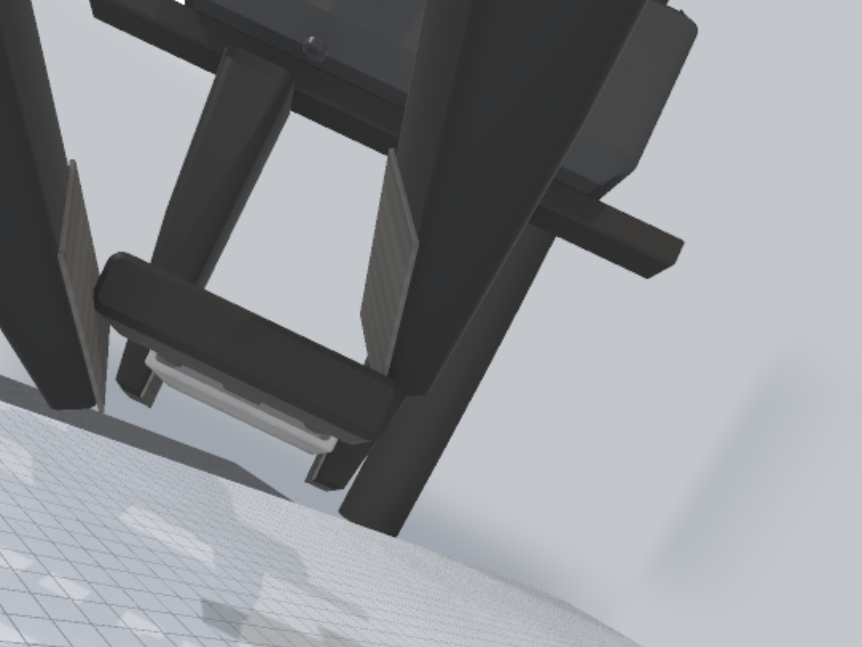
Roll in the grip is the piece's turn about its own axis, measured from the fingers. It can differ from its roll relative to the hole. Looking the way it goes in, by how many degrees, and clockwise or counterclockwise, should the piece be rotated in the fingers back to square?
It should be rotated 28° counterclockwise back to square.
